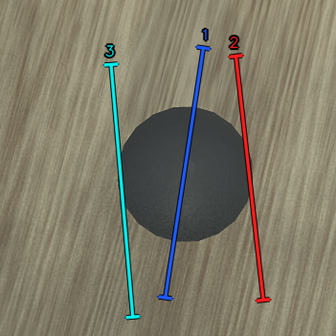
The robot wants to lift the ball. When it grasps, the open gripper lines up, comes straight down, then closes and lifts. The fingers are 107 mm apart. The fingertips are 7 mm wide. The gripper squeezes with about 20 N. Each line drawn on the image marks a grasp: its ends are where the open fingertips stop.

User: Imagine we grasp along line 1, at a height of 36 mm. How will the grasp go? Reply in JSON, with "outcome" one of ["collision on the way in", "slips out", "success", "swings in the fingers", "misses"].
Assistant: {"outcome": "success"}
